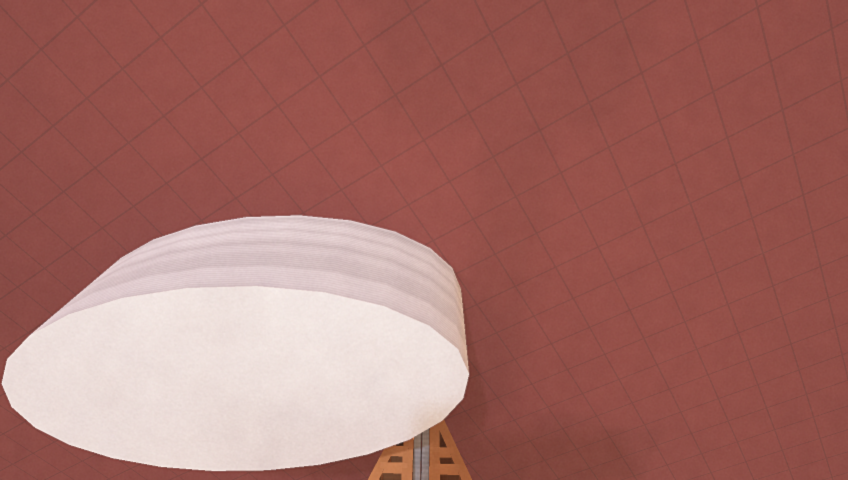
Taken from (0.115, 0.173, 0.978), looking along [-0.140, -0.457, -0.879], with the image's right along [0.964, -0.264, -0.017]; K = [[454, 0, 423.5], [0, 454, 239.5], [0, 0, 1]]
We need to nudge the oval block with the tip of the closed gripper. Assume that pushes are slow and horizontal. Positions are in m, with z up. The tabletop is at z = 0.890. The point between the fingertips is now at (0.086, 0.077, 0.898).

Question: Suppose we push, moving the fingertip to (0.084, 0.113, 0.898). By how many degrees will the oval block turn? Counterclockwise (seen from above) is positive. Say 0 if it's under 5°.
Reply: 25
